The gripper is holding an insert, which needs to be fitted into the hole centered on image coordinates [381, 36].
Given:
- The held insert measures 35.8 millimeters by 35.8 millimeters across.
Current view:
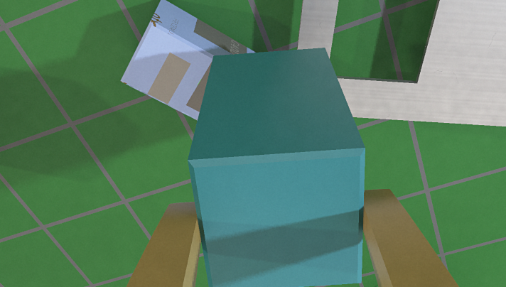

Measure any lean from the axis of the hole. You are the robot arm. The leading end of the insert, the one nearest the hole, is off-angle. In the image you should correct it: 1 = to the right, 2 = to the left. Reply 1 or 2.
1
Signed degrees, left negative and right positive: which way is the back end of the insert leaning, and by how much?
+2°
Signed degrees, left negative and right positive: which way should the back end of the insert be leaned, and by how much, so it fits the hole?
-2°
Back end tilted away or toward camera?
toward
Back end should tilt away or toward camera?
away
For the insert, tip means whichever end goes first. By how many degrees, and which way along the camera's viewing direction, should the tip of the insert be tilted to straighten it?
6° toward the camera
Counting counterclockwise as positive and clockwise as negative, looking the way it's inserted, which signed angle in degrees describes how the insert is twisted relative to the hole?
8°
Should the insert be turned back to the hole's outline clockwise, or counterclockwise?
clockwise
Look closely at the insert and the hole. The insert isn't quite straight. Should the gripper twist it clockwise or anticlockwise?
clockwise
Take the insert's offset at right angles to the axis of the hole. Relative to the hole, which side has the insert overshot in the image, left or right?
Left
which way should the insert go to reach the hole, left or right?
right
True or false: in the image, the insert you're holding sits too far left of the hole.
True
